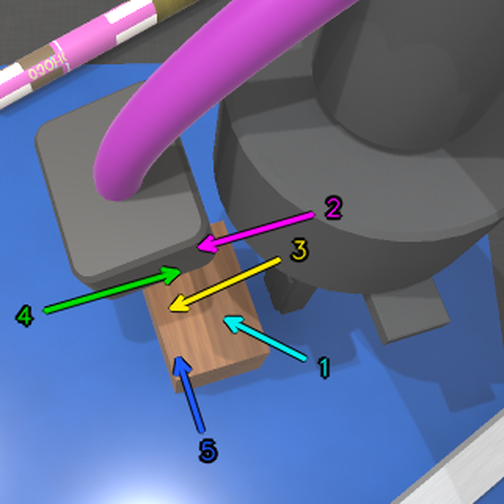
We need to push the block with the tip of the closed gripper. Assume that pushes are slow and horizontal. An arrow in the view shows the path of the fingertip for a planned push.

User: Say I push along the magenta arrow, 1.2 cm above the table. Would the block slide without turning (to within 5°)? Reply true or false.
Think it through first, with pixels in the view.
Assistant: The push goes from (311, 214) to (200, 247).
In the view, it goes mostly left.
The center of mass is at (198, 309).
The push's line passes above the center of mass.
Pushing left, above the center of mass, turns it counterclockwise.
Answer: false
